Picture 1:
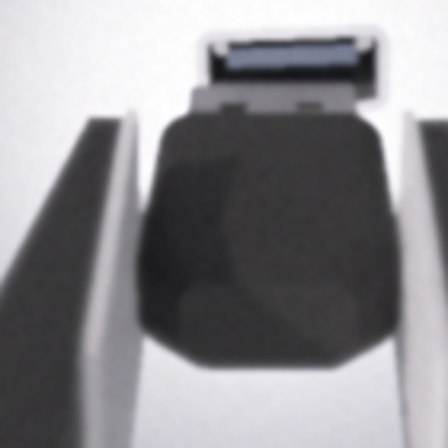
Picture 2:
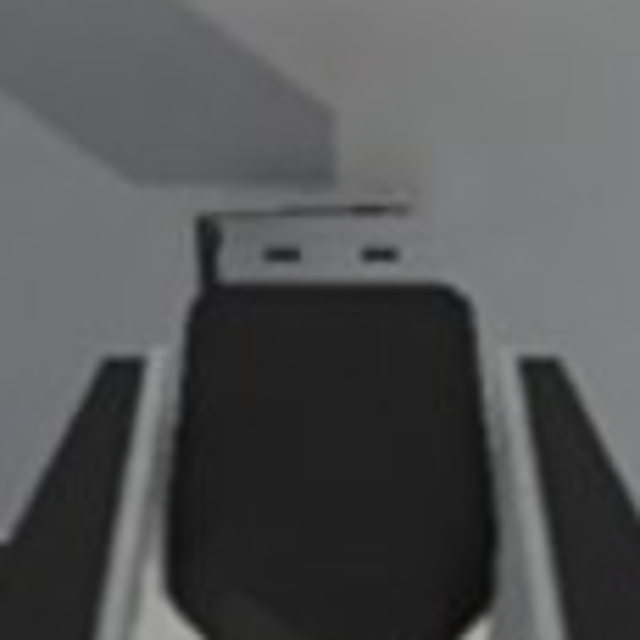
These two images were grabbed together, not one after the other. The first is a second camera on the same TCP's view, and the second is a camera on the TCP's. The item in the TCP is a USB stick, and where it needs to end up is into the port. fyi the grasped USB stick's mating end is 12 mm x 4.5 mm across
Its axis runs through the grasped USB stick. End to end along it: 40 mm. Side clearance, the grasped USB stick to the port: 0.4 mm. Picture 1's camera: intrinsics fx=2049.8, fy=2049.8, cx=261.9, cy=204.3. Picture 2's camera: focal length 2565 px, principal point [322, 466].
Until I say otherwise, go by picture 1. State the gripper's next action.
Tilt the USB stick's rear end 4° to the far side, pivoting on its tip. Twist it 3° counterclockwise, as seen from its rear end. Move the USB stick 1.6 mm right and 1.7 mm to the near side. Then guide it straight in.
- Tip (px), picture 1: [272, 113]
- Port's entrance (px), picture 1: [293, 70]
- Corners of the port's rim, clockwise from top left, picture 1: [205, 40], [378, 34], [379, 100], [209, 107]
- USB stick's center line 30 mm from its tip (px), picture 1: [269, 263]
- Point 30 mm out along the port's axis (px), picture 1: [296, 236]
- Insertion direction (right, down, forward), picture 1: [0.01, -0.39, 0.92]
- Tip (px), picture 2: [330, 249]
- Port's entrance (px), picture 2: [304, 251]
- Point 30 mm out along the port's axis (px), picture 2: [297, 473]
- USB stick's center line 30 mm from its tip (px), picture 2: [331, 517]
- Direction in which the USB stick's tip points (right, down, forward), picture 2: [0.00, -0.49, 0.87]
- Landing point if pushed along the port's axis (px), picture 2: [330, 223]
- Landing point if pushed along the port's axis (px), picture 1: [272, 93]
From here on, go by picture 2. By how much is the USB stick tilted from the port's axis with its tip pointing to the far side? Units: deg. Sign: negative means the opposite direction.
-4
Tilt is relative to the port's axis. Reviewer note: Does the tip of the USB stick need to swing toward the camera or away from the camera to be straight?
The tip needs to swing 4° away from the camera.
